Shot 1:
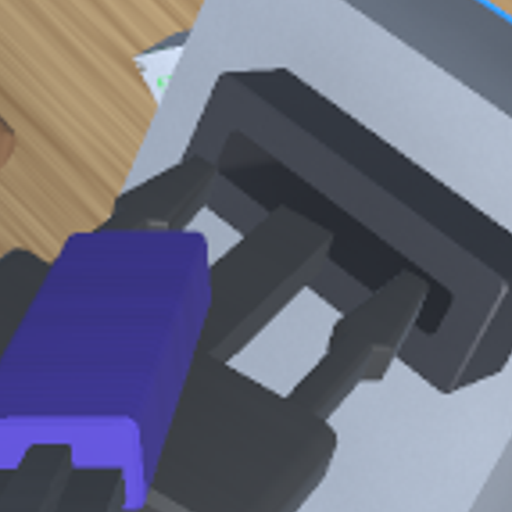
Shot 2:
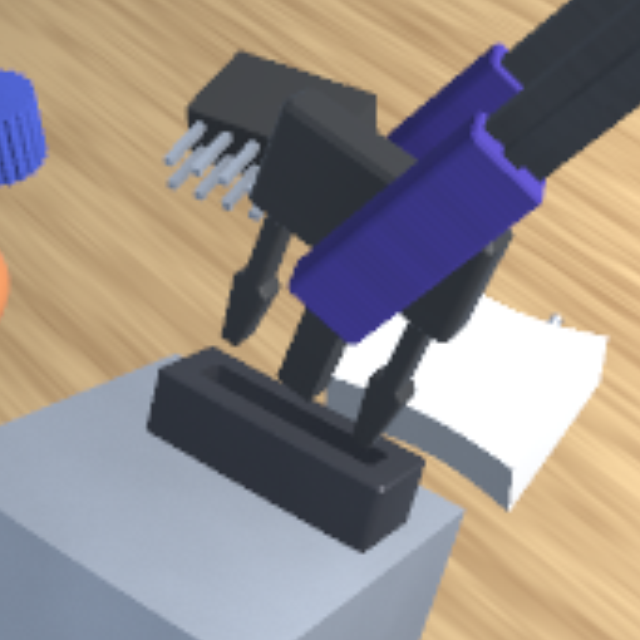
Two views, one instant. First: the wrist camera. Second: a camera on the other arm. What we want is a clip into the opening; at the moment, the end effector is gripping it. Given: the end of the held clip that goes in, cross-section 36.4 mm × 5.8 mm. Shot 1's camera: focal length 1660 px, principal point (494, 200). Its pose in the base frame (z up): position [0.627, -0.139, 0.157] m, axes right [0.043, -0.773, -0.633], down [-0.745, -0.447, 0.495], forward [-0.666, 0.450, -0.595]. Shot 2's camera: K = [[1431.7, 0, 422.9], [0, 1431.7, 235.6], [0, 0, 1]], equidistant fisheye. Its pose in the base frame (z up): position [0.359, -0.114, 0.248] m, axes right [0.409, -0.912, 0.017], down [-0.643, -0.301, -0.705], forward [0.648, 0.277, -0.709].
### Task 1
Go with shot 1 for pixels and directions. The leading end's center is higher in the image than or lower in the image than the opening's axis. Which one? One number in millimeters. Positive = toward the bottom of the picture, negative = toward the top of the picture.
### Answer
0.1
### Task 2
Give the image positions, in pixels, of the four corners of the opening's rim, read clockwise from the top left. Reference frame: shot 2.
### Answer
(196, 372), (217, 363), (389, 455), (371, 467)
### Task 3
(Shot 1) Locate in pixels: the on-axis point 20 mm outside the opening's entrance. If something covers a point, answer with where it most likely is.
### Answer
(227, 252)
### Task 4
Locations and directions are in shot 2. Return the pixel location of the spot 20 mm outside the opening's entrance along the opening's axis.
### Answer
(319, 311)
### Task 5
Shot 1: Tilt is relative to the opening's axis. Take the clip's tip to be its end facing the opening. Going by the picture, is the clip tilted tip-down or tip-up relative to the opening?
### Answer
tip-up
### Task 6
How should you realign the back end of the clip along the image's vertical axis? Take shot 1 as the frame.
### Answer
Tilt it up
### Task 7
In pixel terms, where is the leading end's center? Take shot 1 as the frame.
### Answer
(303, 235)
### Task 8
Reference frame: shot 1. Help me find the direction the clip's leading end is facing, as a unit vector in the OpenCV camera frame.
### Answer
[0.38, -0.42, 0.82]
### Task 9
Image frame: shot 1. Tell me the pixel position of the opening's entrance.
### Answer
(330, 229)
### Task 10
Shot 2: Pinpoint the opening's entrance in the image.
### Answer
(291, 413)
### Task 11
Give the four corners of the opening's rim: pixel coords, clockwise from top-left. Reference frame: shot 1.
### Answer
(233, 125), (455, 295), (432, 338), (213, 168)
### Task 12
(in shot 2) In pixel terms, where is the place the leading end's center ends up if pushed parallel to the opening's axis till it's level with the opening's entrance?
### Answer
(293, 413)
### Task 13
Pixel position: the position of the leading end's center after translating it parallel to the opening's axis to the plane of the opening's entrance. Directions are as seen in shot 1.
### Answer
(332, 229)
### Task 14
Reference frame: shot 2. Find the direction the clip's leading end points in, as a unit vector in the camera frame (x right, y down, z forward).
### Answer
[-0.34, 0.72, 0.60]
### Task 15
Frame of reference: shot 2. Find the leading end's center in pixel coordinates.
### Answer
(301, 384)
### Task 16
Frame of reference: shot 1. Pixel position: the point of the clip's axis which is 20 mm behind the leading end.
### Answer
(215, 317)
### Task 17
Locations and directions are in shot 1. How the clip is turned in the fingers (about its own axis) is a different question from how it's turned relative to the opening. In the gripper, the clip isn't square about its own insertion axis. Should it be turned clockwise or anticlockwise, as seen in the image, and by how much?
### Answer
anticlockwise, 22°
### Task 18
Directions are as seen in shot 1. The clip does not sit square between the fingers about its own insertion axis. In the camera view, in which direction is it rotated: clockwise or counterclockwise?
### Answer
Clockwise
